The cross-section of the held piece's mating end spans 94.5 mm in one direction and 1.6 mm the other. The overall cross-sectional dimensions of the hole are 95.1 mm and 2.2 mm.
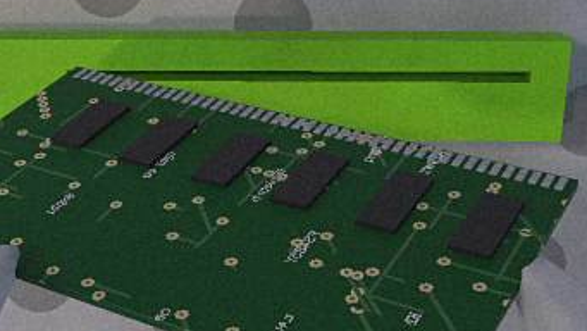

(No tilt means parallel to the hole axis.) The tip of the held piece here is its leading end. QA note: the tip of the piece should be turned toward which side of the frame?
Left
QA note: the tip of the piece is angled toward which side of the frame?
Right
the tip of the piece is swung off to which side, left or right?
right
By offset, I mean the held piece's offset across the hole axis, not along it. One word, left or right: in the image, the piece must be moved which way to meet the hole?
right
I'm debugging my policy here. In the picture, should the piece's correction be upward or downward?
Downward
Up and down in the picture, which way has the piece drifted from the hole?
Up
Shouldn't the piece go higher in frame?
No
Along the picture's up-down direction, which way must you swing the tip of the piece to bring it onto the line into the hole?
Downward
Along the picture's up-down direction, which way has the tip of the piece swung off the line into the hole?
Upward
